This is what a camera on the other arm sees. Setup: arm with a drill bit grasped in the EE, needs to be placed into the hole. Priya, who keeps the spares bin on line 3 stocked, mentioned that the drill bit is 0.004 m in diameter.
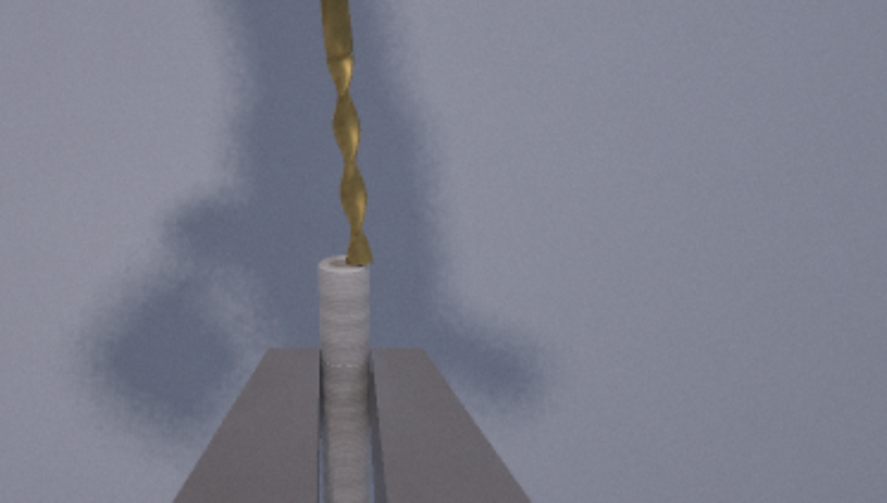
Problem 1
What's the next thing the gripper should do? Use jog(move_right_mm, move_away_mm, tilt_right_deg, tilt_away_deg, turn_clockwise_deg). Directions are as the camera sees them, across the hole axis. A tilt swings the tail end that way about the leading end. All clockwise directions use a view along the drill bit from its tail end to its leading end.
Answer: jog(-2.3, 1.6, 5, -1, 0)
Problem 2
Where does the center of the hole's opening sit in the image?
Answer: (344, 262)
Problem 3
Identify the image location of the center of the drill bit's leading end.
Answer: (359, 263)
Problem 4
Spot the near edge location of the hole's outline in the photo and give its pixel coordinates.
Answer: (343, 266)
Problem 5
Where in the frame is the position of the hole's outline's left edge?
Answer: (329, 262)
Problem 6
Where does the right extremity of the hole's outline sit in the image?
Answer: (358, 262)
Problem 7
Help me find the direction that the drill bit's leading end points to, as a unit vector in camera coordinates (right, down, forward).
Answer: [0.10, 0.98, 0.16]
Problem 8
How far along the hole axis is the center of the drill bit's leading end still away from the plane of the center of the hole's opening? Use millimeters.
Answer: 0.3 mm
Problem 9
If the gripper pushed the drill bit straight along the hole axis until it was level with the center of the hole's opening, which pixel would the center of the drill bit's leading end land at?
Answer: (359, 265)
